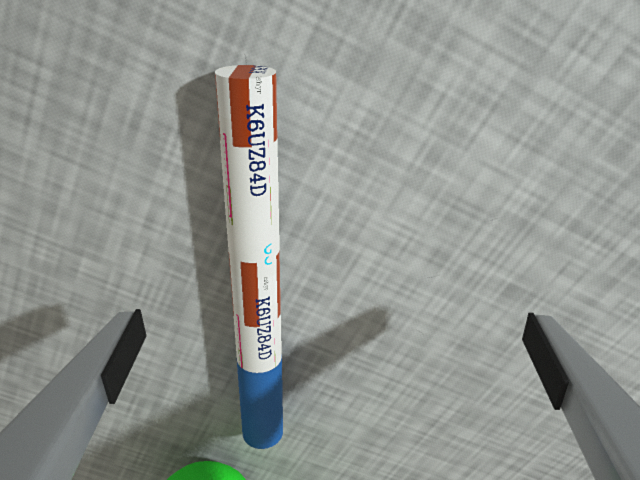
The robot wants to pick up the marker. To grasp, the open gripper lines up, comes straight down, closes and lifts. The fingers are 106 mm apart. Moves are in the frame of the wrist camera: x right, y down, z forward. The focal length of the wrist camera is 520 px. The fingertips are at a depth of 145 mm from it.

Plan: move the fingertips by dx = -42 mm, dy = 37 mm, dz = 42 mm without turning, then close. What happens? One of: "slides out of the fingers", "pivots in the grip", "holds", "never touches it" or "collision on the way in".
never touches it
